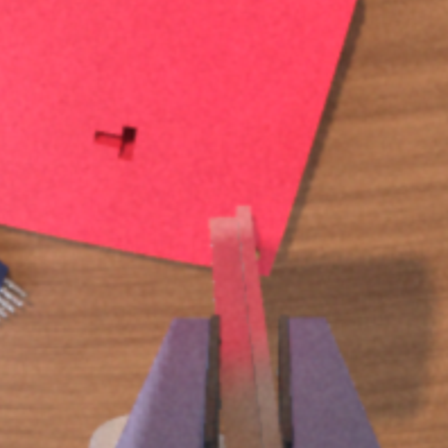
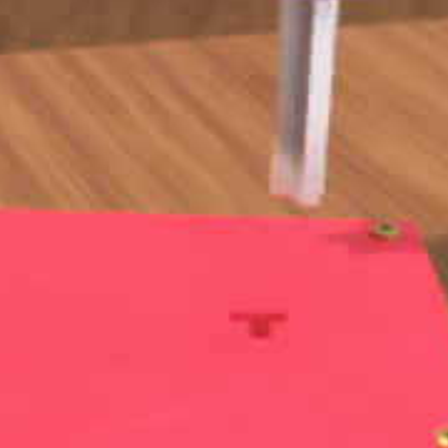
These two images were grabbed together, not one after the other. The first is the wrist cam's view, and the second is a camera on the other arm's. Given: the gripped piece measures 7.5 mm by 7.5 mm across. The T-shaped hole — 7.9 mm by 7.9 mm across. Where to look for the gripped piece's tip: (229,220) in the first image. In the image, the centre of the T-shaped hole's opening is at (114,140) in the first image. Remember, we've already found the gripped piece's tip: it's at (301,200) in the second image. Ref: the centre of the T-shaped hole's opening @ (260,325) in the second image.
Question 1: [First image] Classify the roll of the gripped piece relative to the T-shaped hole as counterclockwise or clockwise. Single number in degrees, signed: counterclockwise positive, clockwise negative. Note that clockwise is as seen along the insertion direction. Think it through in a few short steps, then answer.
Across its tip, its midline runs from (212,221) to (246,219)
Matched to the T-shaped hole, that would run from (212,218) to (246,223)
So it's rolled about 13° counterclockwise
Answer: 13
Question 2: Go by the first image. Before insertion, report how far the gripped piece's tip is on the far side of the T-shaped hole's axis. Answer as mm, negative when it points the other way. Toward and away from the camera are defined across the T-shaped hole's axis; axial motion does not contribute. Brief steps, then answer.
The first image: tip at (229,220), T-shaped hole at (114,140)
The second image: tip at (301,200), T-shaped hole at (260,325)
Let g be the gap along the axis, d the offset away from the first image's camera, and s the offset to the right in the first image
s ≈ 23.6 mm
In the first image it looks 8.5 mm out along the axis: 0.57 g + 0.82 d - 0.12 s = 8.5
In the second image it looks 18.3 mm out along the axis: 0.89 g + 0.07 d + 0.44 s = 18.3
Solving: g = 8.3 mm, d = 8.1 mm
Answer: 8.1
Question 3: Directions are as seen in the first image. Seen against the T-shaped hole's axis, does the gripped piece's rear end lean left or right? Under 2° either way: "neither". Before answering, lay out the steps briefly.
Tip at (229,220)
50 mm back along its center line: (251,443)
If it were straight, that would be at (219,443)
The difference has a component of 31.3 px right
At about 7.24 px/mm, that's 31.3 / 7.24 = 4.3 mm
Its rear end leans asin(4.3 / 50) = 5° that way, so its tip points left
Answer: right
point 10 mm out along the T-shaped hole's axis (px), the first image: (105,171)
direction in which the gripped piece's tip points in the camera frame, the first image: [-0.08, -0.44, 0.90]
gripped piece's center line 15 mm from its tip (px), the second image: (308,97)
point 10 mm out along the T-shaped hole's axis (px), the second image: (266,257)
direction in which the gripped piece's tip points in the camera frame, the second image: [-0.02, 0.88, 0.47]
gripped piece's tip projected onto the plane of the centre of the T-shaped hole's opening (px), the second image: (296,252)
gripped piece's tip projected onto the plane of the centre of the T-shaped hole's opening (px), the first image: (230,194)
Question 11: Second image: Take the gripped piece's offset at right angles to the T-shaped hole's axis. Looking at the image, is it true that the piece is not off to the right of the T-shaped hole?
No
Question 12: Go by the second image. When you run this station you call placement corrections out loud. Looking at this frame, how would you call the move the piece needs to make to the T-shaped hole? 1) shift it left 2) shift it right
1
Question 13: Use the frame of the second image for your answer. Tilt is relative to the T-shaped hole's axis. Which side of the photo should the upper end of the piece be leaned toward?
The right.
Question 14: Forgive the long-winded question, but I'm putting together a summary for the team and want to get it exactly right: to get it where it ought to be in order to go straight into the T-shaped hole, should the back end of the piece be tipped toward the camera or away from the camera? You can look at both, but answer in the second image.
Toward
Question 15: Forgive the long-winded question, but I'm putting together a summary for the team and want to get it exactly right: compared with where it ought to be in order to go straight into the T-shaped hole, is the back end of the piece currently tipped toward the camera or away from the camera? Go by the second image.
Away
